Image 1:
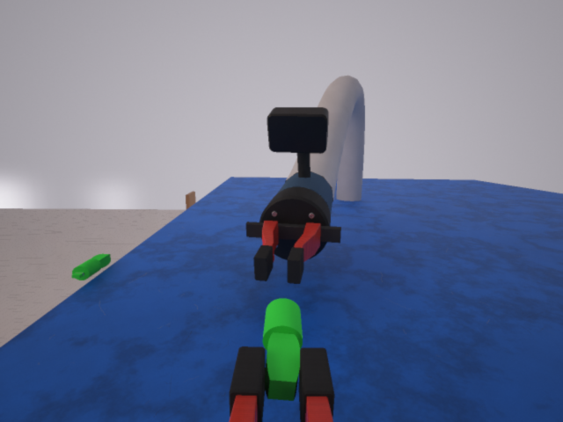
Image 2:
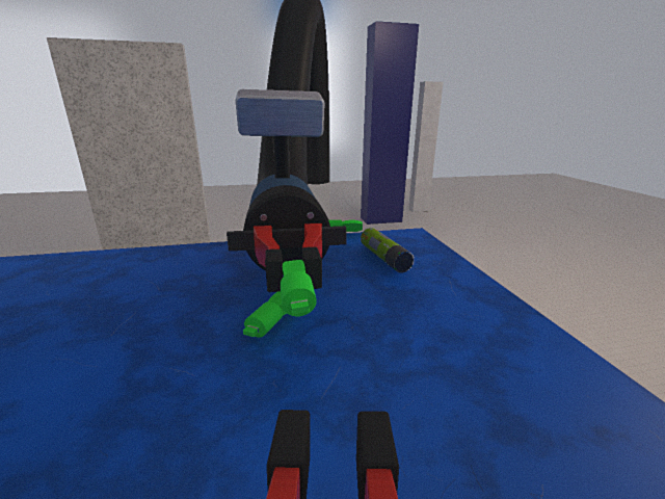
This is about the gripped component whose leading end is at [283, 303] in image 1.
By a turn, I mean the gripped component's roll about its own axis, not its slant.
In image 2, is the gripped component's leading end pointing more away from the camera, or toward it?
Toward

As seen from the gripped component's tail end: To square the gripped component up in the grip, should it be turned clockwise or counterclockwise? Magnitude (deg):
5° counterclockwise
